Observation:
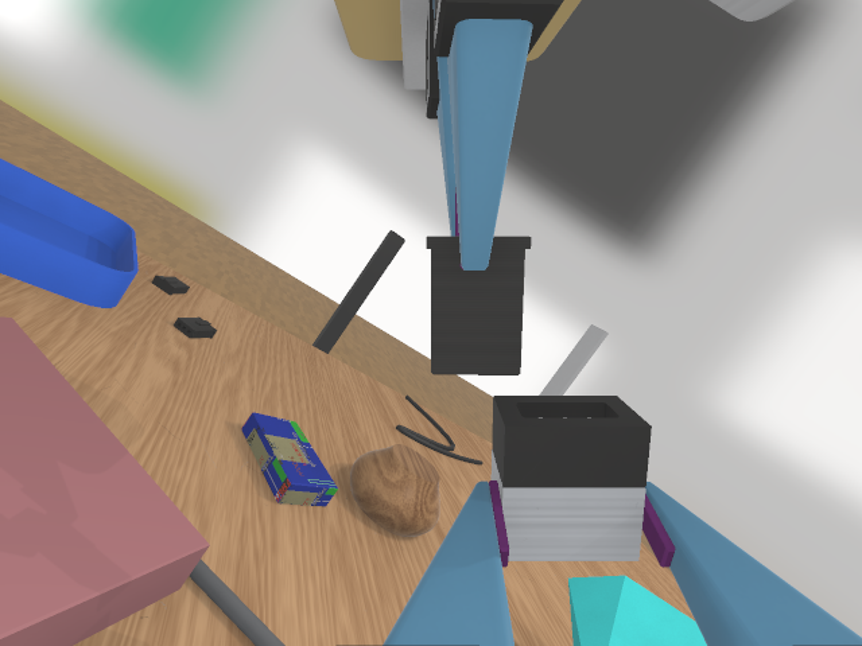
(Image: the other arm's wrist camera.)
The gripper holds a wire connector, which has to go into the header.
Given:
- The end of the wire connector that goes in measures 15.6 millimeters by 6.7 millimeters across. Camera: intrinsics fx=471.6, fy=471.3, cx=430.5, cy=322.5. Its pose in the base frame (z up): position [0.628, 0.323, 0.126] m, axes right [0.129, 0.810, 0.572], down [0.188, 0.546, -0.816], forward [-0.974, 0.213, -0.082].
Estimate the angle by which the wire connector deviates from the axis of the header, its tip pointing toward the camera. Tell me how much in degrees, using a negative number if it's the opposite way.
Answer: 0.0
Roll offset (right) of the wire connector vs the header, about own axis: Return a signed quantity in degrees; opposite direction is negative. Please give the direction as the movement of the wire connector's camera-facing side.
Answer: -1.6
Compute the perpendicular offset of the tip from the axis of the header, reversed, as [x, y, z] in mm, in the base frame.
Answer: [7.4, 11.7, 8.3]
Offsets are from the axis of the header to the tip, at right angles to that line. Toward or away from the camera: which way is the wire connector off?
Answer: Away from the camera
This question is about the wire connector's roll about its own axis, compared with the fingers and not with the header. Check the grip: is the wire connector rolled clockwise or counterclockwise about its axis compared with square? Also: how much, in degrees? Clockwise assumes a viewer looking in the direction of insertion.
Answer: clockwise, 3.9°
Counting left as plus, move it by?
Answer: -16 mm
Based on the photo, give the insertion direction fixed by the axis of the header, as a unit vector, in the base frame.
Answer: [0.00, 0.58, -0.82]
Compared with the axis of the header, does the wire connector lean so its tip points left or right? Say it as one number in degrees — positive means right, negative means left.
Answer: 0.0
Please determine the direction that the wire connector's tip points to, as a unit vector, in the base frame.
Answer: [0.00, 0.58, -0.82]
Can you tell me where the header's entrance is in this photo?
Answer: [565, 409]
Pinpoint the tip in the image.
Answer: [474, 370]
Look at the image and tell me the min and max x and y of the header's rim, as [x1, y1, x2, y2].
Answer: [514, 402, 621, 417]
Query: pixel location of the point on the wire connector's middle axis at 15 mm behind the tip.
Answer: [476, 287]
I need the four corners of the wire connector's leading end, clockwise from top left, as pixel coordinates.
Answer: [432, 364], [515, 365], [521, 376], [431, 375]
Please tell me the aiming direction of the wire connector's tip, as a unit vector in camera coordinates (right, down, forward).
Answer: [0.00, 0.98, 0.19]
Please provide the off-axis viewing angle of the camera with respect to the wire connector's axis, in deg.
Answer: 73.4°
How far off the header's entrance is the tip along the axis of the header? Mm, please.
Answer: 5 mm
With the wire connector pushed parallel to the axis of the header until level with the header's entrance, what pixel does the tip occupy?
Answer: [474, 398]
